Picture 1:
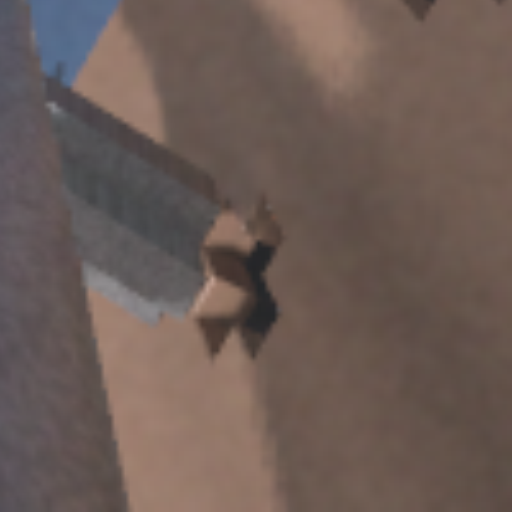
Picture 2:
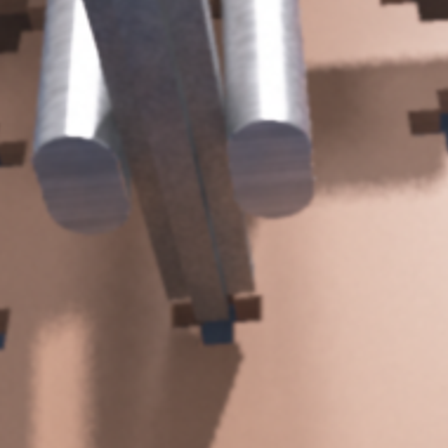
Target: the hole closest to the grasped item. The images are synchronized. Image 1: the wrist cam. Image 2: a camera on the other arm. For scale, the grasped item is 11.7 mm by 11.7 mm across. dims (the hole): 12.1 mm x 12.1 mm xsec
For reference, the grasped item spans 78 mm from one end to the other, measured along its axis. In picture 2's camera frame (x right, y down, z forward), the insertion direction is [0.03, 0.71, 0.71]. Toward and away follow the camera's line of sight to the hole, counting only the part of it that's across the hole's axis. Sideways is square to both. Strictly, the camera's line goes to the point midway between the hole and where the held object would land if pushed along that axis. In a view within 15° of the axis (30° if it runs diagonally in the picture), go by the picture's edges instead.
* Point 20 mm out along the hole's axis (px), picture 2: x=196, y=199
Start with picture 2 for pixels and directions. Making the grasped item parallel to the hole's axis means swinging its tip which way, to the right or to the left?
Left
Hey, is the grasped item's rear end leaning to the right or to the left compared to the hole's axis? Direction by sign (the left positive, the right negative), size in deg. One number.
1.7
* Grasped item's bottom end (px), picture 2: x=211, y=284
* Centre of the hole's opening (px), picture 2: x=216, y=311
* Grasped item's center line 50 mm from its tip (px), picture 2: x=149, y=18
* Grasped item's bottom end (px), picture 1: x=186, y=252
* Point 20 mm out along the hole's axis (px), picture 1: x=43, y=187
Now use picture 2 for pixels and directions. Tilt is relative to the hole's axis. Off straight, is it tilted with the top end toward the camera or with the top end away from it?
Top toward
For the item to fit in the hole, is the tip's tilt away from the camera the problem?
Yes
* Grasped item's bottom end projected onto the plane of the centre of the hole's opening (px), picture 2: x=216, y=311
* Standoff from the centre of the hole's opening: 5.2 mm
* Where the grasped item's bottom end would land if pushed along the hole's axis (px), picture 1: x=236, y=275
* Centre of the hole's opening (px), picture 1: x=236, y=275
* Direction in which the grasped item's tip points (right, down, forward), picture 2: [0.01, 0.52, 0.85]
